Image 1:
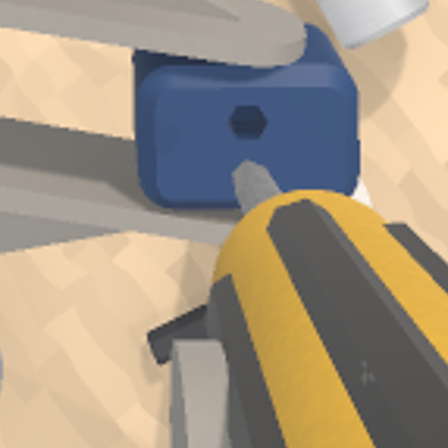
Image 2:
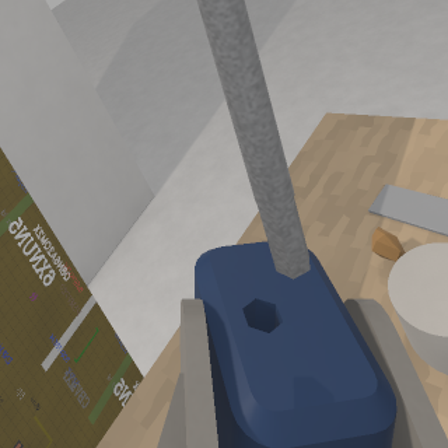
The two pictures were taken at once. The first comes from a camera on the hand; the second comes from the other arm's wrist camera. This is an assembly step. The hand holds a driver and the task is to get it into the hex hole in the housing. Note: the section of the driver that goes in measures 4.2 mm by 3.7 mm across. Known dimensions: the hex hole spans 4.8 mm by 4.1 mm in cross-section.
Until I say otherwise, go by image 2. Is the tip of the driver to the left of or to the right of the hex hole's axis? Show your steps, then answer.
Tip at (293, 264), hex hole at (262, 315)
Gap along the axis ≈ 7.6 mm
Pushed straight in, it lands at (289, 318)
Its miss has a component of 27.8 px to the right
Scale that way ≈ 8.96 px/mm
Offset = 27.8 / 8.96 = 3.1 mm
Final answer: Right
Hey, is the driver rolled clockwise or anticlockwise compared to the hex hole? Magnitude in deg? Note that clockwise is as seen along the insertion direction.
Clockwise, 21°
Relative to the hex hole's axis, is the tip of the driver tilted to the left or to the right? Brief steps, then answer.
Tip at (293, 264)
30 mm back along its center line: (229, 30)
If it were straight, that would be at (309, 10)
The difference has a component of 77.6 px to the left
At about 10.67 px/mm, that's 77.6 / 10.67 = 7.3 mm
Its tail end leans asin(7.3 / 30) = 14° that way, so its tip points to the right
Final answer: Right
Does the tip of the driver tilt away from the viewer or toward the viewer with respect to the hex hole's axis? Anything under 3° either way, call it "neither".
Away
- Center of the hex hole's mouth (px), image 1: (247, 122)
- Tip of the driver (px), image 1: (250, 179)
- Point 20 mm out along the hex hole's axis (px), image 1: (276, 210)
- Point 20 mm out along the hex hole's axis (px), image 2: (269, 166)
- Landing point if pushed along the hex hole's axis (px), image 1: (240, 148)
